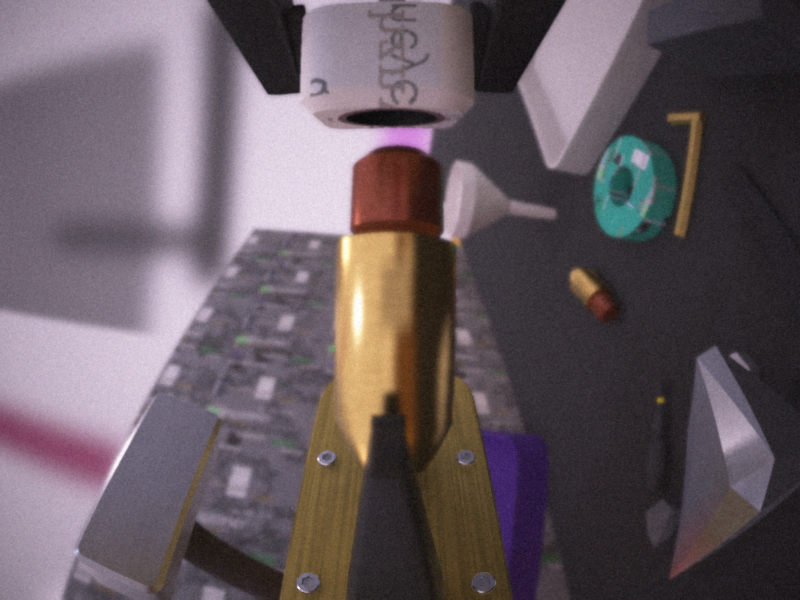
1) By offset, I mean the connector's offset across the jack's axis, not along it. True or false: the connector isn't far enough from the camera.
True
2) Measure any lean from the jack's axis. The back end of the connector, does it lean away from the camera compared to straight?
No
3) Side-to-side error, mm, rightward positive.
1.0 mm
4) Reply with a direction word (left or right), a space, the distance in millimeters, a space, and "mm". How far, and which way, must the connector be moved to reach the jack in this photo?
left 1.0 mm
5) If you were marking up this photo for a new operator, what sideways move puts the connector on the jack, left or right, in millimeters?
Left, 1.0 mm
